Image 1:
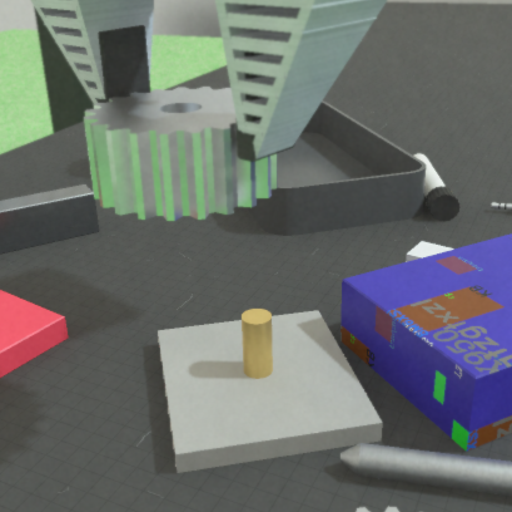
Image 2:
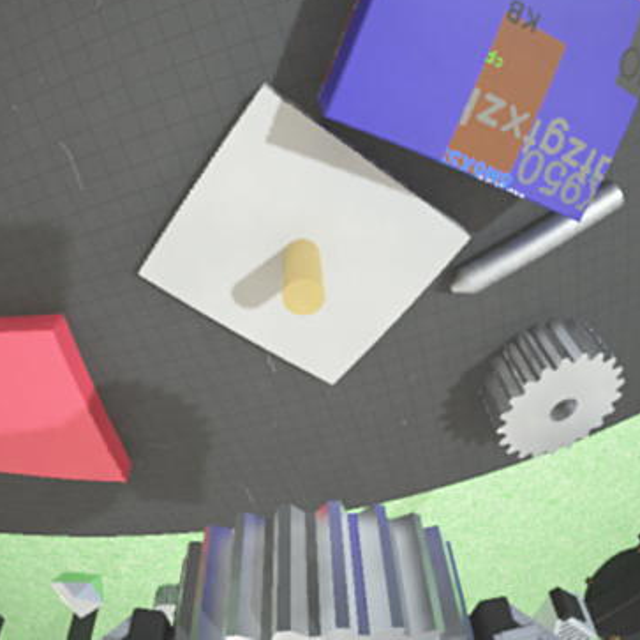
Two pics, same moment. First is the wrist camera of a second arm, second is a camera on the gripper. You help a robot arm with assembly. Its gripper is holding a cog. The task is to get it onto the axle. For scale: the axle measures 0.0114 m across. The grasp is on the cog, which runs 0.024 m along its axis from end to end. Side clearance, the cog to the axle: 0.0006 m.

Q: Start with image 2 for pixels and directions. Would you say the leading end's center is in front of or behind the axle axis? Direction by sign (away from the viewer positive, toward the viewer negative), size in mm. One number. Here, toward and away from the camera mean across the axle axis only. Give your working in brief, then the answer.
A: Image 2: leading end at (317, 571), axle at (303, 297)
Image 1: leading end at (186, 185), axle at (256, 316)
Let g be the gap along the axis, d the offset away from image 2's camera, and s the offset to the right in image 2
s ≈ 0.3 mm
In image 2 it looks 59.2 mm out along the axis: 0.53 g + 0.85 d = 59.2
In image 1 it looks 40.4 mm out along the axis: 0.86 g - 0.39 d - 0.33 s = 40.4
Solving: g = 61.3 mm, d = 31.4 mm
Answer: 31.4

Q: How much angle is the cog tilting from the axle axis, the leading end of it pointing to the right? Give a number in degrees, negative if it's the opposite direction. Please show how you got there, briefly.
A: Leading end at (317, 571)
10 mm back along its center line: (319, 612)
If it were straight, that would be at (319, 612)
The difference has a component of 0.0 px to the left
At about 5.09 px/mm, that's 0.0 / 5.09 = 0.0 mm
Its tail end leans asin(0.0 / 10) = 0° that way
Answer: 0
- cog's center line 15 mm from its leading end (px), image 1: (182, 137)
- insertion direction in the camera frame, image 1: [0.03, 0.90, 0.42]
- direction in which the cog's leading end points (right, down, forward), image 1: [0.03, 0.90, 0.42]
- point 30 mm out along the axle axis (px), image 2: (307, 372)
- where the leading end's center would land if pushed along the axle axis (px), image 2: (309, 386)
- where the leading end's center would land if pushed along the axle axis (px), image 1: (198, 353)
